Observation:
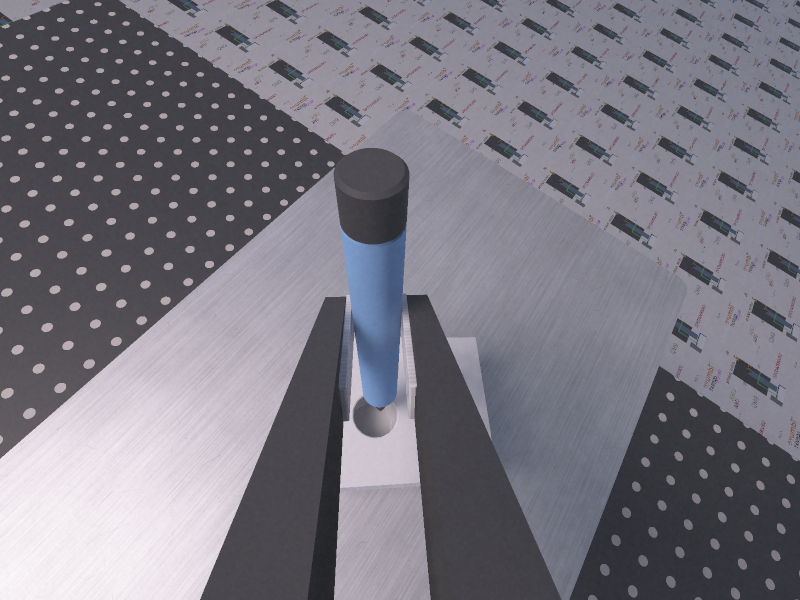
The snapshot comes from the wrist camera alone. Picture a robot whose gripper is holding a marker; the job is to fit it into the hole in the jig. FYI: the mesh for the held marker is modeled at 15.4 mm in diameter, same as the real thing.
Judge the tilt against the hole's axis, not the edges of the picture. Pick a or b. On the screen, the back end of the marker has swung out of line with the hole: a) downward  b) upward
b

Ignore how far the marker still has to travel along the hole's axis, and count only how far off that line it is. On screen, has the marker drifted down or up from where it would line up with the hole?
Up

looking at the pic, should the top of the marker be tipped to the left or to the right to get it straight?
right

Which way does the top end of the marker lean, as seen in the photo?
Left

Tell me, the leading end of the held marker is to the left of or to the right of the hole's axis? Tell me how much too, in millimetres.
2 mm right
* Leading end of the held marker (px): [380, 410]
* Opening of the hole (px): [375, 414]
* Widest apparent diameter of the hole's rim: 45 px
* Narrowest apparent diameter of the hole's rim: 44 px
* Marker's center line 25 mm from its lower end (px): [379, 392]

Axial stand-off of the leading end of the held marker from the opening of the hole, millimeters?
Can't tell exactly from nearly end-on: probably 0 to 8 mm. A look from the side would settle it.
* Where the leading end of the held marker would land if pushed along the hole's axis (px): [380, 410]
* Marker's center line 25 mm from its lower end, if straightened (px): [387, 398]
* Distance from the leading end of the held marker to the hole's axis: 3 mm
